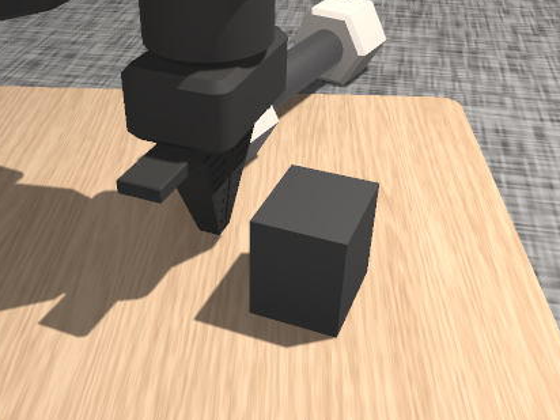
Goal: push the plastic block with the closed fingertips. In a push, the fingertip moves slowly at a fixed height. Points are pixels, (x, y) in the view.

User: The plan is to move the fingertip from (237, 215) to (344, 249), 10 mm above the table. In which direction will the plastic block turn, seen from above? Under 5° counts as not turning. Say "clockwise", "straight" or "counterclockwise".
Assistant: clockwise
